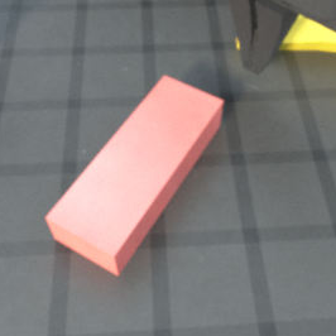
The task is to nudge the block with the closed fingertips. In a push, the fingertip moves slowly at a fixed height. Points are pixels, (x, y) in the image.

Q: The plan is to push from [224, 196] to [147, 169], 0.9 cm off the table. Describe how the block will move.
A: It slides along with almost no turn.

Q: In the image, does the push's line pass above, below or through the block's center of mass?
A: Through it

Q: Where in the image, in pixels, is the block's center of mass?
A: [143, 166]

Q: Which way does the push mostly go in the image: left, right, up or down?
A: left
